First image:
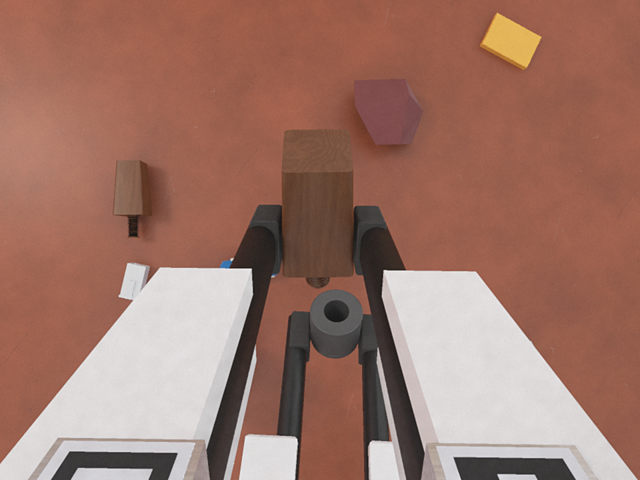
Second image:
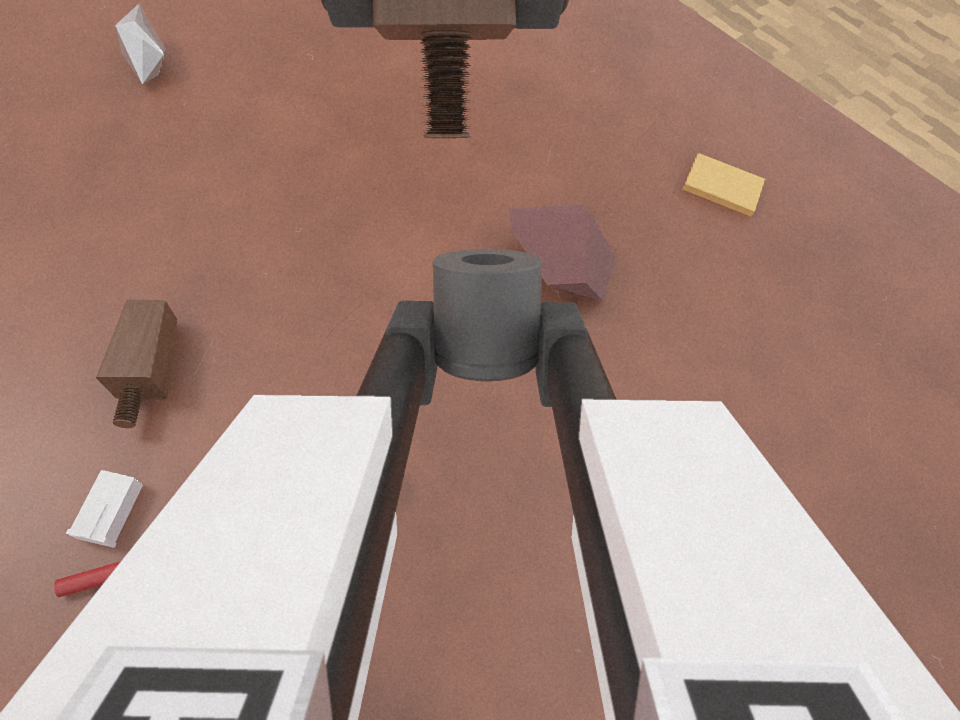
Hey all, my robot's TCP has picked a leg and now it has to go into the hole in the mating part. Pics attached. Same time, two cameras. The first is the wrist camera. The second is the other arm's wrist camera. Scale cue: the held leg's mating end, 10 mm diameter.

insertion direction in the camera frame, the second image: [0.00, 0.93, 0.36]
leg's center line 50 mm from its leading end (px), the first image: (317, 186)
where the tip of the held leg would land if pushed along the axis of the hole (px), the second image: (448, 259)
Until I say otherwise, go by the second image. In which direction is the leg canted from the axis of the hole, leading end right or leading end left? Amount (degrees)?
right, 1°
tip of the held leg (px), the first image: (317, 278)
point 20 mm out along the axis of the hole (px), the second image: (488, 162)
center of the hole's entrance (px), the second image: (487, 259)
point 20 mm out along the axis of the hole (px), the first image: (338, 285)
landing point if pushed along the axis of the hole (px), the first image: (317, 311)
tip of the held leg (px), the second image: (447, 137)
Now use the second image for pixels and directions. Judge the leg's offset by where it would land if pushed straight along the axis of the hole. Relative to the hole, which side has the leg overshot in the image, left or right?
Left
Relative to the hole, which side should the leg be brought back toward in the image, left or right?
Right
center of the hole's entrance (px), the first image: (336, 311)
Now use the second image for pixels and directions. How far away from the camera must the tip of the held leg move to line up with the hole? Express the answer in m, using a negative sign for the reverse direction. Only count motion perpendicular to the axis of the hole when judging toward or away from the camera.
0.0003
